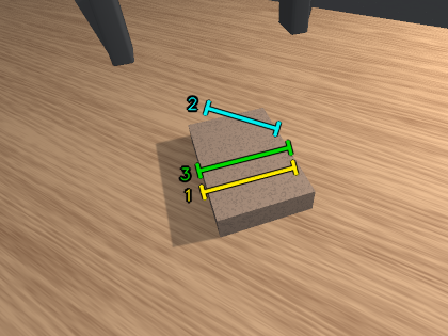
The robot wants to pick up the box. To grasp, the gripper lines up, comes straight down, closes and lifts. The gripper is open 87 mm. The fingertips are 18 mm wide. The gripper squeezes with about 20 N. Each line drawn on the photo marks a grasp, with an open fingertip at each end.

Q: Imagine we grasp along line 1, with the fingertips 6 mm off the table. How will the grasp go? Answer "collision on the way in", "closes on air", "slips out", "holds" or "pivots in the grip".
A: holds
